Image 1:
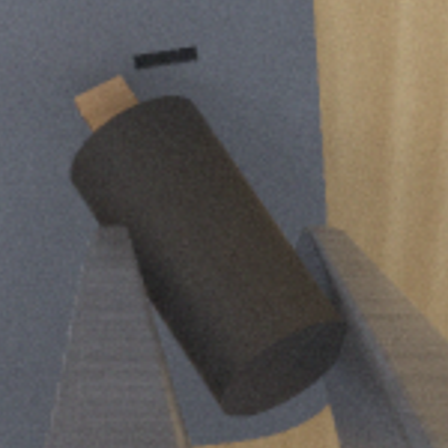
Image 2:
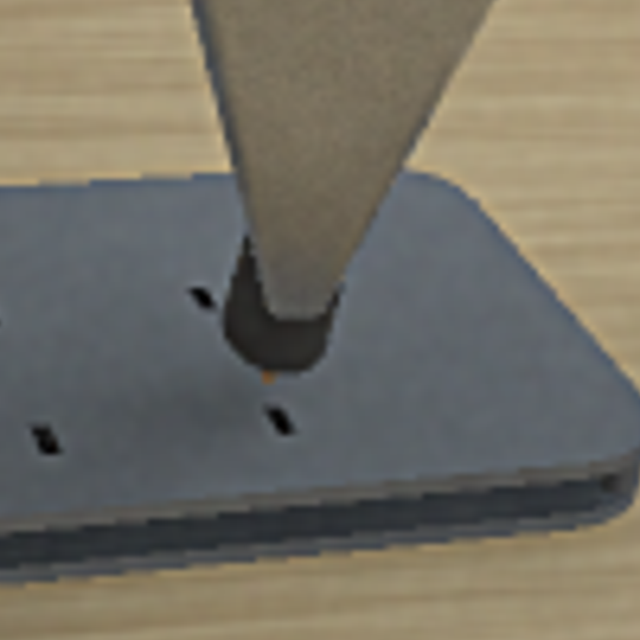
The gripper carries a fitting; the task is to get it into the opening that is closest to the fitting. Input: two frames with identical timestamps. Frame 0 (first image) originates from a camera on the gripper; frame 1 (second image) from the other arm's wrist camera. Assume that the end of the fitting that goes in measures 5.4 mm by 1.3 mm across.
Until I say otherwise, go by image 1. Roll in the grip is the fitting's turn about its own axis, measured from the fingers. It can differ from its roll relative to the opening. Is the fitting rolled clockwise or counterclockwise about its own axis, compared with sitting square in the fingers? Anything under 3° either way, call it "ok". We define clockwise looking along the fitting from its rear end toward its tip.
Counterclockwise
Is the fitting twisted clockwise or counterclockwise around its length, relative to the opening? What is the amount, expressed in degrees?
Counterclockwise, 1.0°
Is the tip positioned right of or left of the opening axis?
Left
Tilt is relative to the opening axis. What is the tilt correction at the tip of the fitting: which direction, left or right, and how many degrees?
Right, 19.7°
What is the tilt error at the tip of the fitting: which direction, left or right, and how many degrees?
Left, 19.7°
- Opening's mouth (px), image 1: (165, 58)
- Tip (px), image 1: (97, 90)
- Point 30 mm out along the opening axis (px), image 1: (251, 358)
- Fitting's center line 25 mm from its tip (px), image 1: (248, 314)
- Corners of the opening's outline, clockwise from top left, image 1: (134, 56), (195, 47), (196, 59), (137, 68)
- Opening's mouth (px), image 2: (279, 419)
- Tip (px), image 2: (263, 368)
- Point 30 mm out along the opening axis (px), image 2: (313, 177)
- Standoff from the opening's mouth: 2.6 mm
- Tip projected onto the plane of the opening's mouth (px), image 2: (260, 388)
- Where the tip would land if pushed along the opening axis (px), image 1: (92, 68)
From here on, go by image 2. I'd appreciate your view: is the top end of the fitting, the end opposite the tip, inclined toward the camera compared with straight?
Yes
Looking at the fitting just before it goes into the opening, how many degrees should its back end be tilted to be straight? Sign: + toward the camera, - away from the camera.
-19.1°
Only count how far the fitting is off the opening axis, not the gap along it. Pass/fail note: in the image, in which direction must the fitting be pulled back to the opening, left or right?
Right
